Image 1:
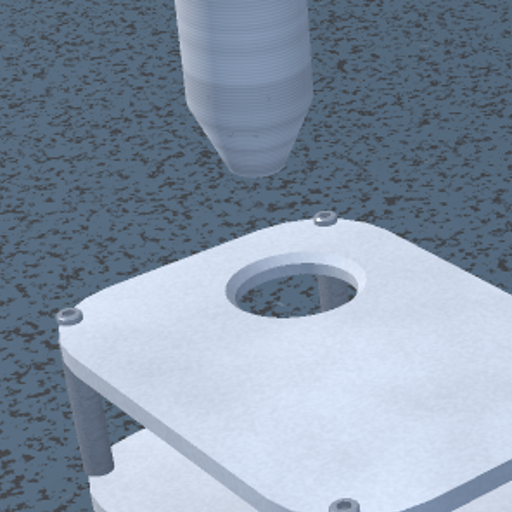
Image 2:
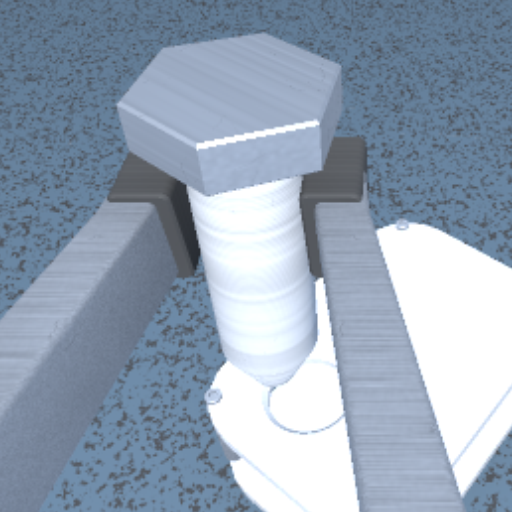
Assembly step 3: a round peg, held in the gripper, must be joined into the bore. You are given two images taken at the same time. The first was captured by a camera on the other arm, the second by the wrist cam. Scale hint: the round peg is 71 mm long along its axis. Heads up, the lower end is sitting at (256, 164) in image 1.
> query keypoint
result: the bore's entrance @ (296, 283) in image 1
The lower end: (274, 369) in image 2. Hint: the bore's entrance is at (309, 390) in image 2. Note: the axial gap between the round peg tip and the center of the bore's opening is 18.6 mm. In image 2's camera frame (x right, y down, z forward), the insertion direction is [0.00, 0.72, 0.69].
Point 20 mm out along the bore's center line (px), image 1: (282, 171)
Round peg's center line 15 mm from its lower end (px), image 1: (248, 78)
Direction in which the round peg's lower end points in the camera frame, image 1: [-0.01, 0.82, 0.58]
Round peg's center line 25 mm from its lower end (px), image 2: (264, 291)
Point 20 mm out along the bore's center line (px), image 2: (299, 342)
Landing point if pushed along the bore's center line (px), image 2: (285, 413)
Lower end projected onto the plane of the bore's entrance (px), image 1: (269, 267)
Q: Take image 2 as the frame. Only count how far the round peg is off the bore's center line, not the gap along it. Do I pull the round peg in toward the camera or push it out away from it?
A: Push it out away from the camera, 4 mm.
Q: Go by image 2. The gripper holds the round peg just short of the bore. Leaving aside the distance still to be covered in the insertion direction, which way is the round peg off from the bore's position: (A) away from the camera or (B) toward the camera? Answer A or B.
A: B
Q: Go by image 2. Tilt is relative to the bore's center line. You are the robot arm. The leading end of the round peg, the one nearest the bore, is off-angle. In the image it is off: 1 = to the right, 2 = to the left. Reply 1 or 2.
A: 2
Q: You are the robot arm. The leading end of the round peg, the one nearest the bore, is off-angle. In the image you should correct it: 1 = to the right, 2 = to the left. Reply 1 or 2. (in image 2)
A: 1
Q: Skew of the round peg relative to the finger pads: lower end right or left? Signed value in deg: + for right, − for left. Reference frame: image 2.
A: -3
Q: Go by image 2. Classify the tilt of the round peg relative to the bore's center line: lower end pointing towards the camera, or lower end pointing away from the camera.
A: Towards
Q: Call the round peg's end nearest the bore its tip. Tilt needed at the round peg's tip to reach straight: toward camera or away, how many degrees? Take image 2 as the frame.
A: Away, 2°
